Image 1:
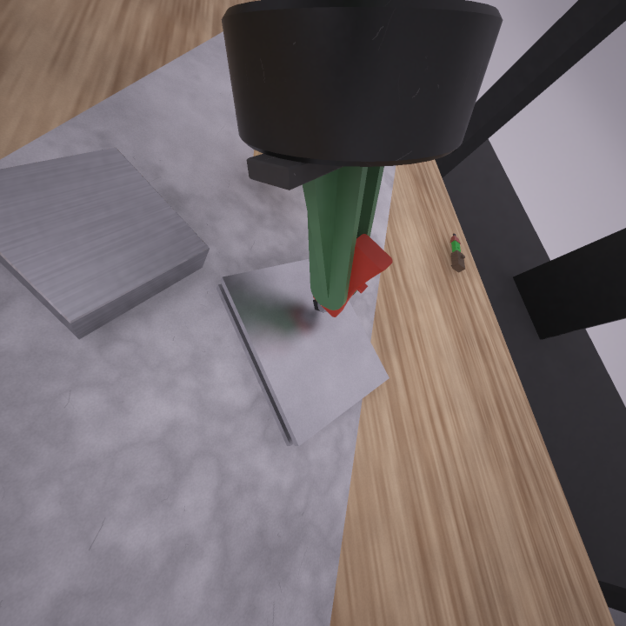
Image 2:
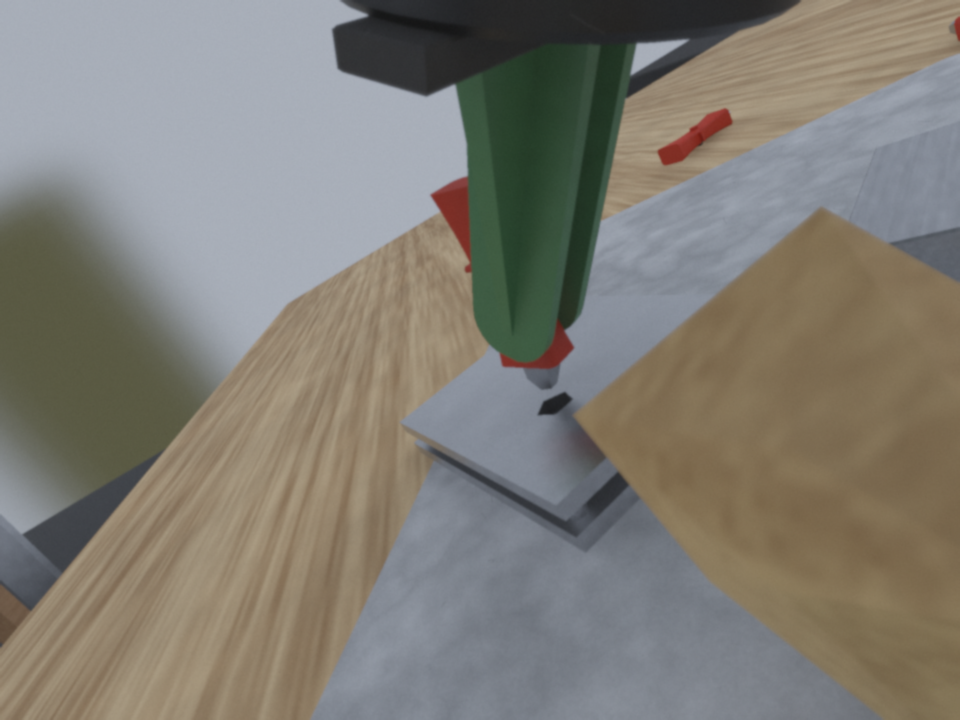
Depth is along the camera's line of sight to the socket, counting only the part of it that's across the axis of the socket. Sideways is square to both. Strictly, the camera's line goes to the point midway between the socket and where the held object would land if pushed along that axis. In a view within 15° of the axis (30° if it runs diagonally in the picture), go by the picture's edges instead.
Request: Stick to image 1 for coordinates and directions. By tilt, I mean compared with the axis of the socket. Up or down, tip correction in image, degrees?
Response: Up 8°
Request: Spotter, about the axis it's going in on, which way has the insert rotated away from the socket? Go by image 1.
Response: Counterclockwise
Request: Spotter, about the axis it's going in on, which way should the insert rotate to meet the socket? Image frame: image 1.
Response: Clockwise
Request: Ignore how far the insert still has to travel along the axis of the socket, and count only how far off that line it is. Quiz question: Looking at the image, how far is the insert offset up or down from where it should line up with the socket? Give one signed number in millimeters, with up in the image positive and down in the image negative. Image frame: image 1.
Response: -3 mm
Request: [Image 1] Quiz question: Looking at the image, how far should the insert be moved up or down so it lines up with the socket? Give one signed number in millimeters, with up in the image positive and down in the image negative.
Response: +3 mm
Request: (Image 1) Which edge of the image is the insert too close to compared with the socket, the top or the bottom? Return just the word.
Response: bottom
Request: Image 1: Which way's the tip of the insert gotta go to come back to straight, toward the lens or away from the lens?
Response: Toward
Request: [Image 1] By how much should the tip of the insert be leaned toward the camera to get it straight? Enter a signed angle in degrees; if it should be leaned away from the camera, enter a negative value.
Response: 4°
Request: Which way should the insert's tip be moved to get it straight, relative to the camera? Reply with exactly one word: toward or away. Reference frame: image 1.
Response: toward
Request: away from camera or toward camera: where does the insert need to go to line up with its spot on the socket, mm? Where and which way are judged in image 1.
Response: away from camera, 4 mm
